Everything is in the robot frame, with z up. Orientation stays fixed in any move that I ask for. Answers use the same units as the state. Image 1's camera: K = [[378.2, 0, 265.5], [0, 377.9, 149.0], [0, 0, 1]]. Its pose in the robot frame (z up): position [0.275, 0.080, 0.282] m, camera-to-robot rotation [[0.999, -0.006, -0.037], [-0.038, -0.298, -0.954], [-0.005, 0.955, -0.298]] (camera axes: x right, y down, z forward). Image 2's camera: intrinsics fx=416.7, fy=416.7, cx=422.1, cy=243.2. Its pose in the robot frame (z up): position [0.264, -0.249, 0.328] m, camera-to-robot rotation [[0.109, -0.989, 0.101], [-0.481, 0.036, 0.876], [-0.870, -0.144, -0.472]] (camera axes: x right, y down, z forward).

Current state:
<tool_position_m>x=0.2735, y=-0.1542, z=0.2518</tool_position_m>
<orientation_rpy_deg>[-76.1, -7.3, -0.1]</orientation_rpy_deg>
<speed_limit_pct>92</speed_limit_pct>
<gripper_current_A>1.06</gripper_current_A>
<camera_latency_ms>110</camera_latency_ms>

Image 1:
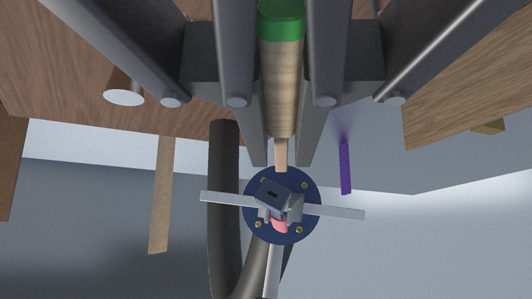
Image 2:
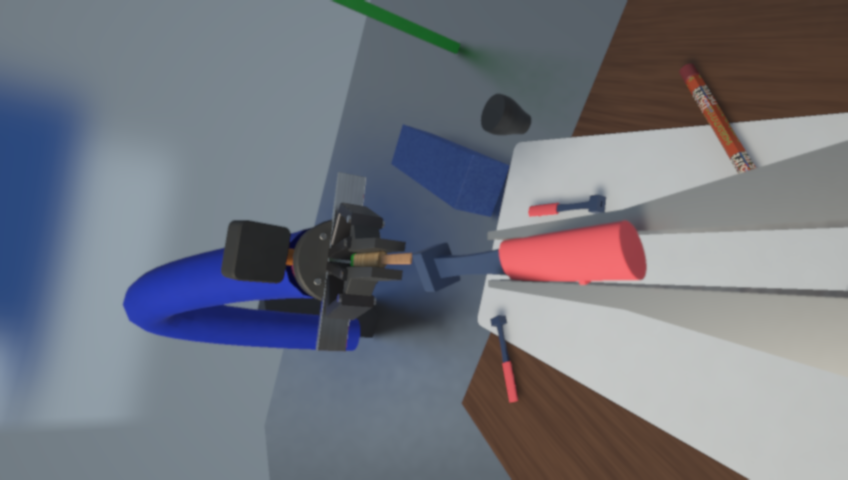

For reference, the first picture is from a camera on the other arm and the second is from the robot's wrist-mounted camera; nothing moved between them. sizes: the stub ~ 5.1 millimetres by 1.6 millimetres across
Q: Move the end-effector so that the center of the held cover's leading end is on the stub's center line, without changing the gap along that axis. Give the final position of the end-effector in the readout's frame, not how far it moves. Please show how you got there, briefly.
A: Now at x=0.2735, y=-0.1542, z=0.2518
Move by x=0.0044, y=-0.0002, z=-0.0026
x: 0.2735 + 0.0044 = 0.2779
y: -0.1542 - 0.0002 = -0.1544
z: 0.2518 - 0.0026 = 0.2492
=> x=0.2779, y=-0.1544, z=0.2492

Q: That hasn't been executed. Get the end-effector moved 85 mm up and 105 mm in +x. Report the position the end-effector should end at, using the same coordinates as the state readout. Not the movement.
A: x=0.3785, y=-0.1542, z=0.3368
